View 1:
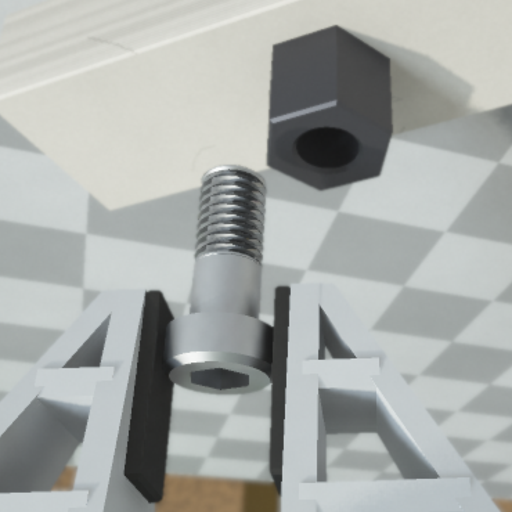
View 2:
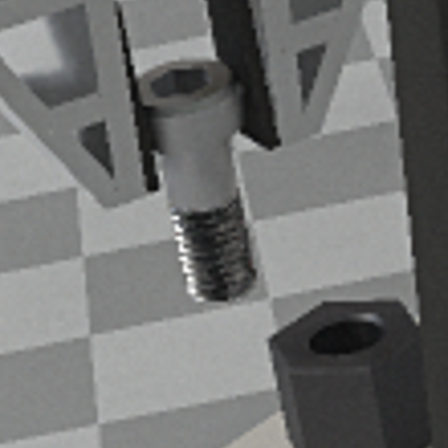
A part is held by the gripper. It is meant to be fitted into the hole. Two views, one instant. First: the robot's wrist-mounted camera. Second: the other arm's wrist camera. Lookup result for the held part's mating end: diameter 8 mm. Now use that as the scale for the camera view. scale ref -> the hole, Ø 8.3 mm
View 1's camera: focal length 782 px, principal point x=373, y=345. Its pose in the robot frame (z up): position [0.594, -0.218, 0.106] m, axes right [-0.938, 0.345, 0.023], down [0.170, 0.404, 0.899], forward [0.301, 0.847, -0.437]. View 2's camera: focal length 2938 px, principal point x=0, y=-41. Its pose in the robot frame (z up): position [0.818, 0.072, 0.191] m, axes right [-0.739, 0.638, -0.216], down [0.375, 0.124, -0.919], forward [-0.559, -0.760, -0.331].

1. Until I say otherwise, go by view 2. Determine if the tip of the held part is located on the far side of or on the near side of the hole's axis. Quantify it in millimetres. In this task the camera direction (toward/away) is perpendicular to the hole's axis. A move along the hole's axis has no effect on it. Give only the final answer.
0 mm

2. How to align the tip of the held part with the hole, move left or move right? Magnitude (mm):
right, 12 mm

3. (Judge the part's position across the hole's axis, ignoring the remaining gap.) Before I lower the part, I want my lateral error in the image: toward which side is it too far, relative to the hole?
The left.

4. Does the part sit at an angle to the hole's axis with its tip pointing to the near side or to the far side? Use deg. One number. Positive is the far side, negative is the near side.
+4

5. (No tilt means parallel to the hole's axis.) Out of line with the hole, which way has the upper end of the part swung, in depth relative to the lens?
Toward the lens
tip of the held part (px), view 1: x=234, y=182
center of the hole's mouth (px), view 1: x=327, y=151
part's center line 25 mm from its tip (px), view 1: x=220, y=376
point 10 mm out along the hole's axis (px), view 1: x=327, y=214
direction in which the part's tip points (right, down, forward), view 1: [-0.01, -0.93, 0.38]
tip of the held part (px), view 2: x=223, y=286
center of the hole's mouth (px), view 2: x=345, y=333
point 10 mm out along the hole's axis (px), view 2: x=328, y=253
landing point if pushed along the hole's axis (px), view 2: x=237, y=353
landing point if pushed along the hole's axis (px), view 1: x=238, y=128

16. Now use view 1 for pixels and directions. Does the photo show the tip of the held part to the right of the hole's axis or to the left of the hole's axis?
left

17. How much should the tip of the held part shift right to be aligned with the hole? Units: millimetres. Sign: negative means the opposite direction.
+12
